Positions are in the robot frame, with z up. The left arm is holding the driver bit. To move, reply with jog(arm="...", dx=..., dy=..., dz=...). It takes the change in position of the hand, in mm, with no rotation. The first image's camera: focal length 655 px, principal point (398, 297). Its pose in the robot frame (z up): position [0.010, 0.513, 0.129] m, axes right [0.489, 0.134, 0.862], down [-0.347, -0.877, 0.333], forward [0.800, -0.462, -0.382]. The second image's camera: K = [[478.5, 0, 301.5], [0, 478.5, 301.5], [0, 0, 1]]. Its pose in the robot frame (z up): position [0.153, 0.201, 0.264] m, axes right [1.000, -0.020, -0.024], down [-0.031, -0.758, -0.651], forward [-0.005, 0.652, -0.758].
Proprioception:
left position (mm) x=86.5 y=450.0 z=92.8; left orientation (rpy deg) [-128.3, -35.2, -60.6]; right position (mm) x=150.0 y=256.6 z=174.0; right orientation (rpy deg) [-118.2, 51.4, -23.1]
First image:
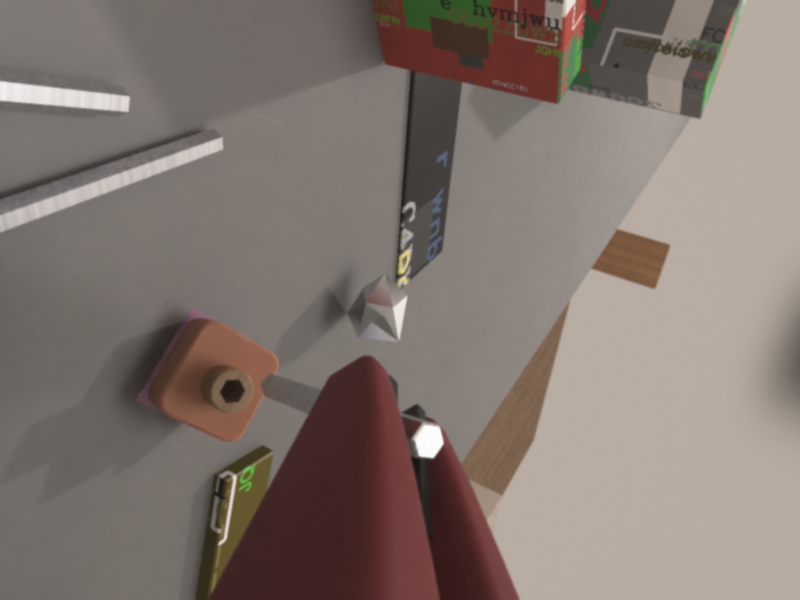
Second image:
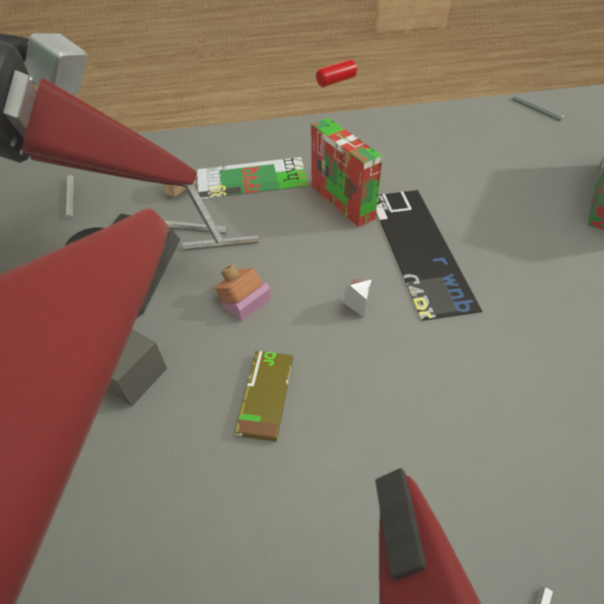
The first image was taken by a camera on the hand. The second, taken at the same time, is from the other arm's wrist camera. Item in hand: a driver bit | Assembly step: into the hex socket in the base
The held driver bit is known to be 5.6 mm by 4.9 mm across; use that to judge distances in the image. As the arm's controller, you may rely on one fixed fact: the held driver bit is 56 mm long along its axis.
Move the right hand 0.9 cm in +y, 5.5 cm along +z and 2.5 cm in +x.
jog(arm="right", dx=25.0, dy=9.0, dz=55.0)
